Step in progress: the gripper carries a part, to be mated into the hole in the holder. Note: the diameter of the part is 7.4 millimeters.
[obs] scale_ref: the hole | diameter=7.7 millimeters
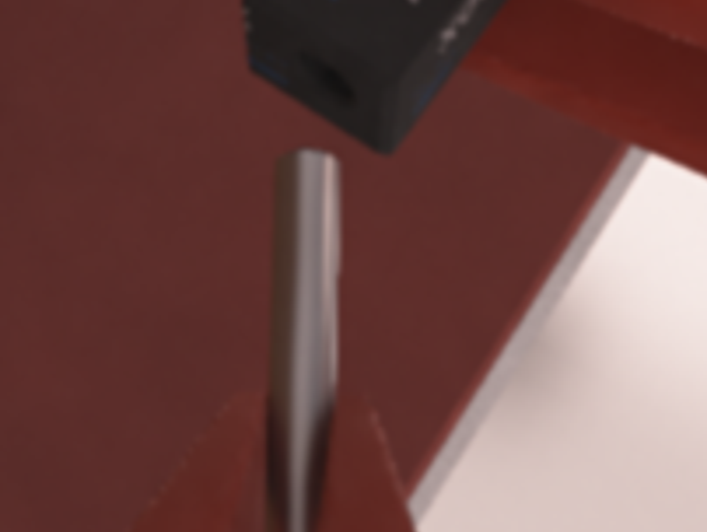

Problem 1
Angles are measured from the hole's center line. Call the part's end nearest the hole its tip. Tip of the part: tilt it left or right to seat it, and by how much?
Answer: Right by 32°
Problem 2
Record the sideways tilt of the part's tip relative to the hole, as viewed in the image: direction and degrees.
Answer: Left, 32°
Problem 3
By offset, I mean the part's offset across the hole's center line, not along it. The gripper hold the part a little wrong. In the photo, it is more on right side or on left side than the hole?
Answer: Right side
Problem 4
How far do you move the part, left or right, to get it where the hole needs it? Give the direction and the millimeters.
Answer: 4.1 mm left
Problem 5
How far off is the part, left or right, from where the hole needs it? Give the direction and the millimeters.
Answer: 4.1 mm right
